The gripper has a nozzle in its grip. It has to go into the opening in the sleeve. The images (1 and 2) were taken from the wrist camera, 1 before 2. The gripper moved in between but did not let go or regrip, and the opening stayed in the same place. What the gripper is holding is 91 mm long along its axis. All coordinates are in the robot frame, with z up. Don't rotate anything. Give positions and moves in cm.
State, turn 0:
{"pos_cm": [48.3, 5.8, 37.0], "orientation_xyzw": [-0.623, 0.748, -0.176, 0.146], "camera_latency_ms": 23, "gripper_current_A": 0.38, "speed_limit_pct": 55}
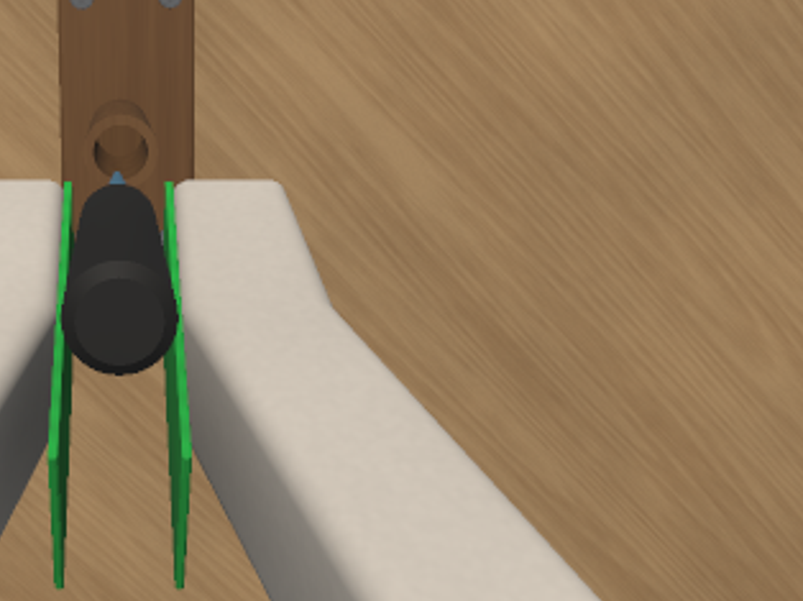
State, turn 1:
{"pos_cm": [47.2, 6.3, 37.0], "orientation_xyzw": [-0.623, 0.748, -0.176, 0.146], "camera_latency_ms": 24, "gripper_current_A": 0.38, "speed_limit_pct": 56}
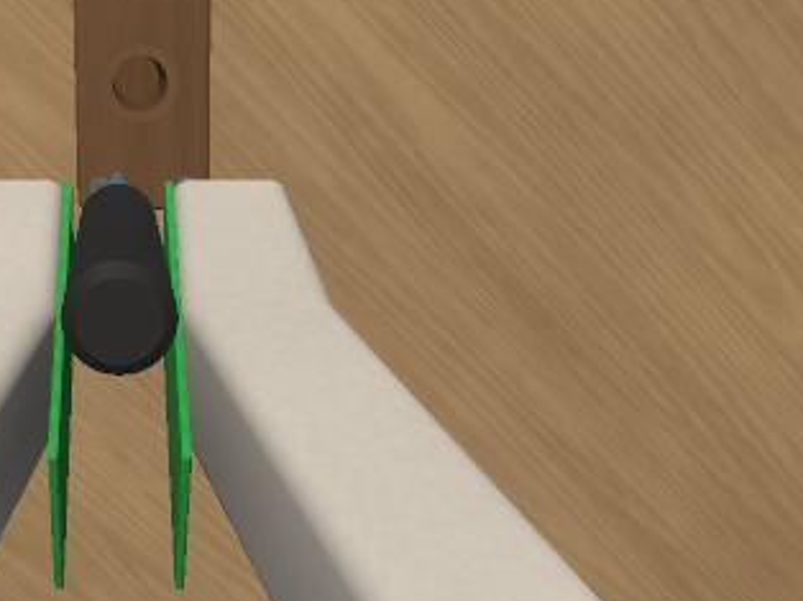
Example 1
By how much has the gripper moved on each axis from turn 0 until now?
[-1.1, 0.5, 0.0]
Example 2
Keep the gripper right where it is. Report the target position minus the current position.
[0.0, 0.0, 0.0]
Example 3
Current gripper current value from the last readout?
0.38 A
